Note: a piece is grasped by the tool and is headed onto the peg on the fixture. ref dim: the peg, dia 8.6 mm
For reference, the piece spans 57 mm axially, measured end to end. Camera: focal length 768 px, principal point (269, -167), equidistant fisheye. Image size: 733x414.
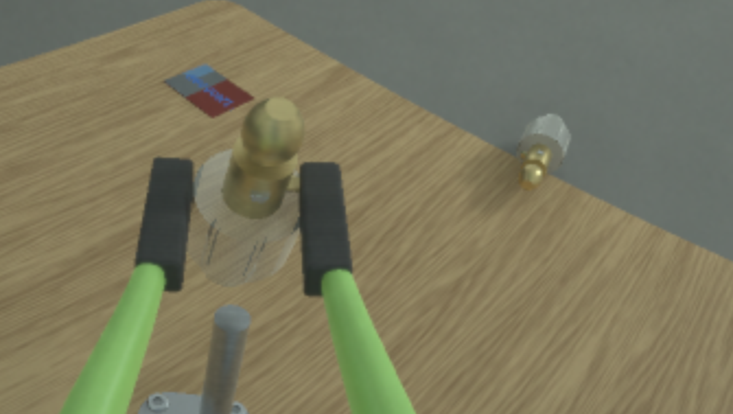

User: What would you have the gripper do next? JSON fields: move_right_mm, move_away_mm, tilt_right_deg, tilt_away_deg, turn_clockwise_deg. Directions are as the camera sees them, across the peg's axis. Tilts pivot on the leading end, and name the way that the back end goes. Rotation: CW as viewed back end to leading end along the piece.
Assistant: {"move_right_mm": 3.2, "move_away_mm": -5.6, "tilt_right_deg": -5, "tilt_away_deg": 12, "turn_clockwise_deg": 0}
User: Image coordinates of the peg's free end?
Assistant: (232, 318)
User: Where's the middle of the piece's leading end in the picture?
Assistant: (227, 264)
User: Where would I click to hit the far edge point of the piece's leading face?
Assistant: (231, 242)
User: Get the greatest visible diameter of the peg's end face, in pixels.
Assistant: 37
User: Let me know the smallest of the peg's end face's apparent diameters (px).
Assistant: 27
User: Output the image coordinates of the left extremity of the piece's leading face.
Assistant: (200, 258)
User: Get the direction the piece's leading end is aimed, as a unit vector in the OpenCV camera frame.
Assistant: [-0.20, 0.86, 0.47]
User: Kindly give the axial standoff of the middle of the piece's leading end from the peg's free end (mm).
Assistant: 13.2
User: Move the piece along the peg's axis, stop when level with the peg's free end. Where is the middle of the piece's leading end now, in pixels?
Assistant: (221, 298)
